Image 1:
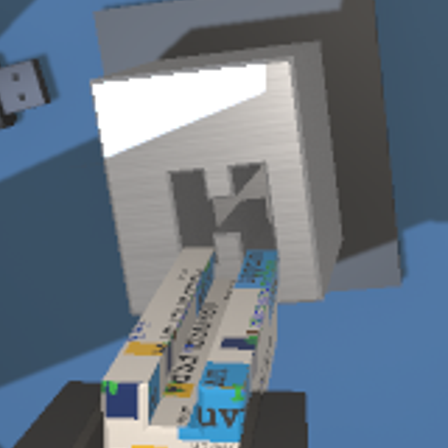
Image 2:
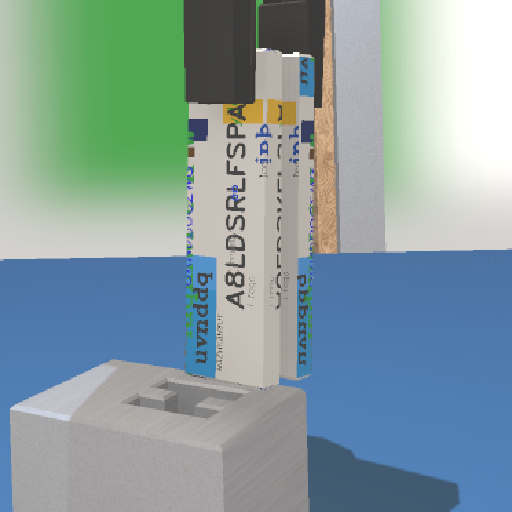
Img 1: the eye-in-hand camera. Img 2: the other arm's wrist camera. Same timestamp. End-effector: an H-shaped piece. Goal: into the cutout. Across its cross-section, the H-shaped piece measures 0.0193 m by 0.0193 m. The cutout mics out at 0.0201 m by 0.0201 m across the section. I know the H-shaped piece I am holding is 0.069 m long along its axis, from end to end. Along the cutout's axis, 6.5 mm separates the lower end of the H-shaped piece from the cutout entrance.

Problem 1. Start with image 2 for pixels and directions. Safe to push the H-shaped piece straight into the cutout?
No. Swing the H-shaped piece's back end 2 degrees to the left and 4 degrees toward the viewer, pivoting on its tip. Turn it 9 degrees anticlockwise, as seen from its back end. Move the H-shaped piece 14 mm to the left and 6 mm away from the viewer. Then guide it straight in.

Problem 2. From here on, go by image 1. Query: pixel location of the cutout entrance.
(222, 216)

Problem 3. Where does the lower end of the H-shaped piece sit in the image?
(231, 293)

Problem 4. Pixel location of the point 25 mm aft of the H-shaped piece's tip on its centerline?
(215, 336)

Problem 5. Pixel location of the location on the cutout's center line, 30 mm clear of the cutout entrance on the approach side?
(188, 256)

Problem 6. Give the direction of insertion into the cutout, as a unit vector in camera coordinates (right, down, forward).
[0.14, -0.27, 0.95]

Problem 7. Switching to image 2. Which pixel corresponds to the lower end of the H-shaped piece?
(248, 376)

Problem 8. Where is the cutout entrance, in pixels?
(185, 396)

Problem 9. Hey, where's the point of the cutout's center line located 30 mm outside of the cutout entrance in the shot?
(181, 262)

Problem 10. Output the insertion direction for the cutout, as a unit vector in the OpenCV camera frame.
[0.03, 1.00, 0.02]

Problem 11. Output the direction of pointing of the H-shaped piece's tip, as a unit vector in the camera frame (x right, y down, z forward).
[-0.02, 1.00, -0.04]

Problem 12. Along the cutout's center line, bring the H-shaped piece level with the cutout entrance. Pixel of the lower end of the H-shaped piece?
(249, 406)

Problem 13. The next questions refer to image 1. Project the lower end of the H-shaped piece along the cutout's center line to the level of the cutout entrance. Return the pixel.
(237, 283)

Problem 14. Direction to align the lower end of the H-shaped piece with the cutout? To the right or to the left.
Left
